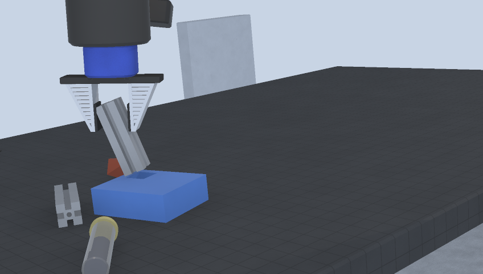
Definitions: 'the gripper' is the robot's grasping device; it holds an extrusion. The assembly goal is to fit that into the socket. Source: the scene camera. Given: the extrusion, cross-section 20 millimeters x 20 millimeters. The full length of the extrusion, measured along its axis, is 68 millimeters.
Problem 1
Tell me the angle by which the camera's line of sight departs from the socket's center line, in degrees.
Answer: 75.8
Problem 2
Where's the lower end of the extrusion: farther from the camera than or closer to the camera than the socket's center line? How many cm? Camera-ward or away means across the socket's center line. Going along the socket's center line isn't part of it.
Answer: Unclear from this view: probably between 0.20 cm farther and 1.80 cm farther. I'd look again from closer, or from another side.
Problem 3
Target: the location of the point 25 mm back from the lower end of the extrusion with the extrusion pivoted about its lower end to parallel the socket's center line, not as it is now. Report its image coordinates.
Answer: [134, 143]
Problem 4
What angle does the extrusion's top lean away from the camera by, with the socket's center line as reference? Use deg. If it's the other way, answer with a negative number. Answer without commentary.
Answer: 5.2
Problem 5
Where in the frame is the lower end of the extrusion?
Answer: [137, 169]
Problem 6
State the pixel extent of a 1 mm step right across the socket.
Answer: 1.1
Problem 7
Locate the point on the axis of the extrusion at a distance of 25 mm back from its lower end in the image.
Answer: [126, 145]
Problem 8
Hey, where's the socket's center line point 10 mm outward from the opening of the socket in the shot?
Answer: [140, 164]
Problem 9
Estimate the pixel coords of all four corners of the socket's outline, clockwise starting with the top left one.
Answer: [125, 177], [139, 171], [157, 173], [143, 179]
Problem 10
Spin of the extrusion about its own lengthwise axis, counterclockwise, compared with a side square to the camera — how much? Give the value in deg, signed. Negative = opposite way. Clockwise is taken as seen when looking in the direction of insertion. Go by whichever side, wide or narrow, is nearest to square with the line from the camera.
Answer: -23.2
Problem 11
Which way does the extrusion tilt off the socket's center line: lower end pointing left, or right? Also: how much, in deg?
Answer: 16.7 deg right
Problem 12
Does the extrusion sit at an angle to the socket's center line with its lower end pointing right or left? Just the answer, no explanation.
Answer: Right
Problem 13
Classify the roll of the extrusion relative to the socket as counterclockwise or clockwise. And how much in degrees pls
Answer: 20.5 deg counterclockwise
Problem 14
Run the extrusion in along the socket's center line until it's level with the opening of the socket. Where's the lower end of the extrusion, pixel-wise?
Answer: [138, 174]
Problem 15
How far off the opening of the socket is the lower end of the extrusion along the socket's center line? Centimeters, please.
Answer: 0.43 cm
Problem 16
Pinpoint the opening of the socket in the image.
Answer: [141, 175]
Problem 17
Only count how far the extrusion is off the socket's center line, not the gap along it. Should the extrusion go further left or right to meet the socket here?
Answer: right
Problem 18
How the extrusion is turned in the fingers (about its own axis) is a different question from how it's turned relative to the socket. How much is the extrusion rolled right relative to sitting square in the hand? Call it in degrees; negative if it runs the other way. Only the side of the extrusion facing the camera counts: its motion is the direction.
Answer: -6.2
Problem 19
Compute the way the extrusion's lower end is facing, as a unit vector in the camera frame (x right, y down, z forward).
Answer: [0.38, 0.91, 0.16]
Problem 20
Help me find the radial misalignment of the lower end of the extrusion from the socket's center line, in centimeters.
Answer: 0.61
